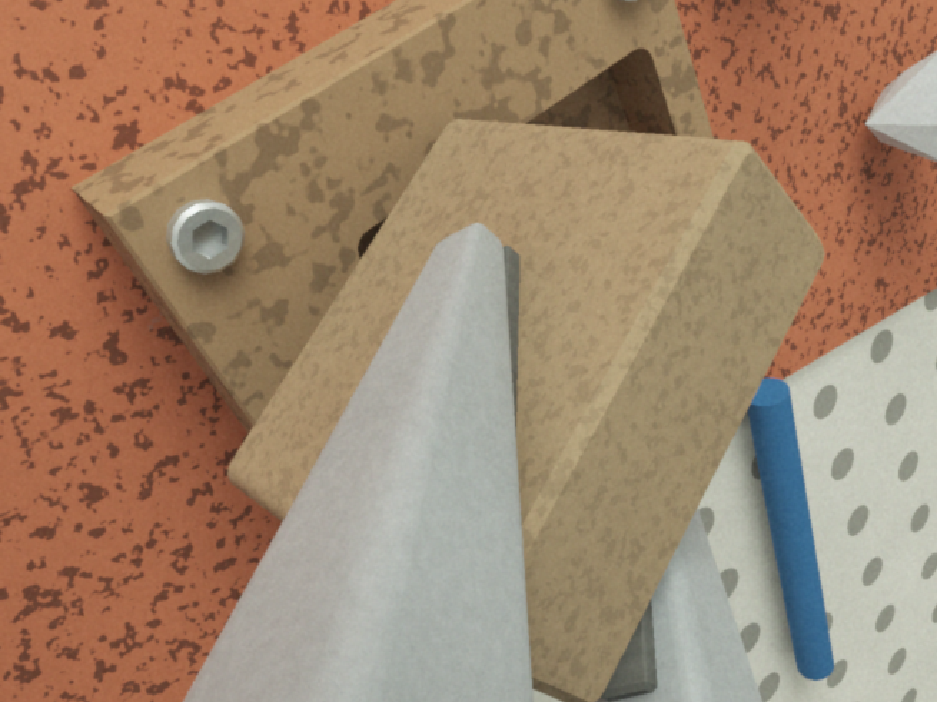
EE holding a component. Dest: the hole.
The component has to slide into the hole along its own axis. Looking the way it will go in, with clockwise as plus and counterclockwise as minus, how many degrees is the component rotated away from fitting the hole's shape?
-22°

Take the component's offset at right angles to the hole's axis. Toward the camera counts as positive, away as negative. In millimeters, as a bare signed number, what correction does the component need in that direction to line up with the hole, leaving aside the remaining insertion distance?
-11.4

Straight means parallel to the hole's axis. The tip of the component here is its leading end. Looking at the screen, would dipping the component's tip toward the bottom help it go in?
No

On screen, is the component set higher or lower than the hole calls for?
lower

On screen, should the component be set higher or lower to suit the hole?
higher

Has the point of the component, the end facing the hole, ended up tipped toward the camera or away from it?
Toward the camera

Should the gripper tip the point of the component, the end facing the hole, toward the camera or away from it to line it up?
Away from it
